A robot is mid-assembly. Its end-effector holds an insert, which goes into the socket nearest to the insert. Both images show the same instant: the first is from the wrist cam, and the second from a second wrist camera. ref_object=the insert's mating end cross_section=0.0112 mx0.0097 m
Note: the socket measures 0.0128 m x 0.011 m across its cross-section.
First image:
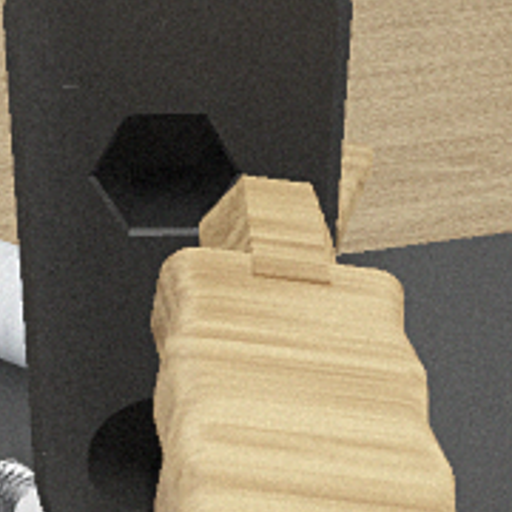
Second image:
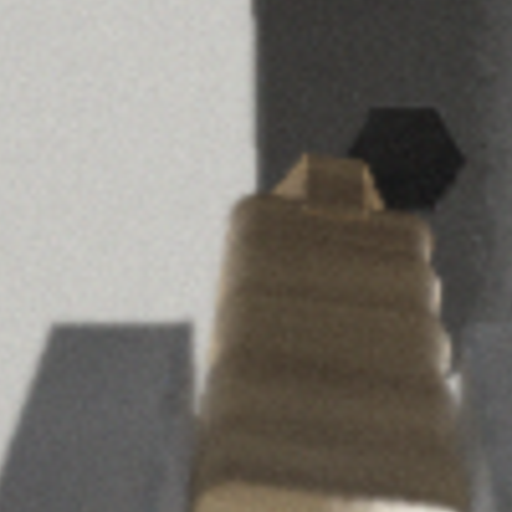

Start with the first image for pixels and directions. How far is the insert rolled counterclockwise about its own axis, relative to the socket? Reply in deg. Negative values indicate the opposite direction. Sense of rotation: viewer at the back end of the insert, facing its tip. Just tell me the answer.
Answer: -9
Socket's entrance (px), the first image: [165, 176]
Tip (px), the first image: [265, 229]
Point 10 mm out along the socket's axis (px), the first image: [167, 231]
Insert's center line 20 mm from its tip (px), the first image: [284, 365]
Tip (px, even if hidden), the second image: [327, 201]
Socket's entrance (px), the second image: [404, 159]
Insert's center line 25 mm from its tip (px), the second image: [327, 306]
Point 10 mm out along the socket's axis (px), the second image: [409, 193]
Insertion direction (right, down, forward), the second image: [0.00, -0.32, 0.95]
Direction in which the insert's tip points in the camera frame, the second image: [0.00, -0.32, 0.95]
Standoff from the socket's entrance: 10.8 mm
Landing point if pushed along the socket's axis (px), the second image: [327, 165]
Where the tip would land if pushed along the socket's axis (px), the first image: [256, 169]
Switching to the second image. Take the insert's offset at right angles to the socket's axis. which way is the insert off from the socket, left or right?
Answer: left
